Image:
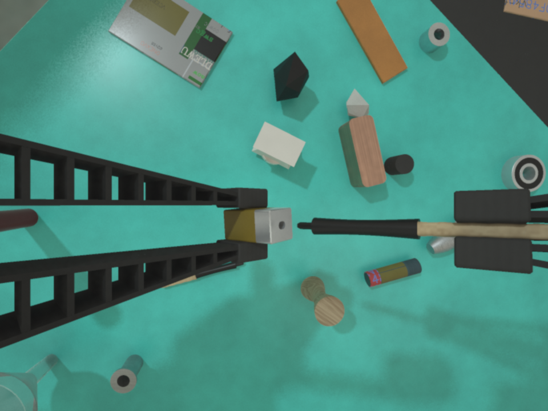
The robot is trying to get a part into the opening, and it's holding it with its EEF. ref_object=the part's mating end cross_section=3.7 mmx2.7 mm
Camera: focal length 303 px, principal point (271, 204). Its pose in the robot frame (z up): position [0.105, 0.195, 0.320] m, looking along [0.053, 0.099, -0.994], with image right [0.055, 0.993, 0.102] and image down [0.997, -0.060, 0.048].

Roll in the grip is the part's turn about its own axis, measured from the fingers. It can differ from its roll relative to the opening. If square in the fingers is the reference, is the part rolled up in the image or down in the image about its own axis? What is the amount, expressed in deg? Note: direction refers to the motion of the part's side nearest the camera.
Can't tell exactly from this view: somewhere between 23° up and 18° down. I'd look again from closer, or from another side.
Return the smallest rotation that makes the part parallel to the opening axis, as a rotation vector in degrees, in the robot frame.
[5, 0, 0]
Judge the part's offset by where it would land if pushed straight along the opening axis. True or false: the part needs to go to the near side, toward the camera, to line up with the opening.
True
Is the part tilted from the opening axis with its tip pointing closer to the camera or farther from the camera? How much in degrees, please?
5° closer
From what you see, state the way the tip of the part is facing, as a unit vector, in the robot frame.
[0.00, -0.76, -0.65]
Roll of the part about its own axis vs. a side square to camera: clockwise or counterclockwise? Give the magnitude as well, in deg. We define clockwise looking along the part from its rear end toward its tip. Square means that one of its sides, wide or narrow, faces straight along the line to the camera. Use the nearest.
Can't tell exactly from this view: somewhere between 37° clockwise and 4° counterclockwise. A closer look or another angle would help.
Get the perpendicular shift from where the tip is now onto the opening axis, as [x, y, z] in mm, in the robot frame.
[0.0, -0.7, 0.7]
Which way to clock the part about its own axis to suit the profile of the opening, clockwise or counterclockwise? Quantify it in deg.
Can't tell exactly from this view: somewhere between 2° counterclockwise and 43° counterclockwise. I'd look again from closer, or from another side.
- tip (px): (298, 225)
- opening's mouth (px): (281, 225)
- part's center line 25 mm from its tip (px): (362, 227)
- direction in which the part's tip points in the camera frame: [-0.82, 0.01, 0.57]
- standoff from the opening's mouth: 7 mm
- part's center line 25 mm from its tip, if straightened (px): (359, 228)
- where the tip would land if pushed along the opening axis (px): (283, 224)
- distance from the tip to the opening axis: 1 mm
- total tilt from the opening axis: 5°
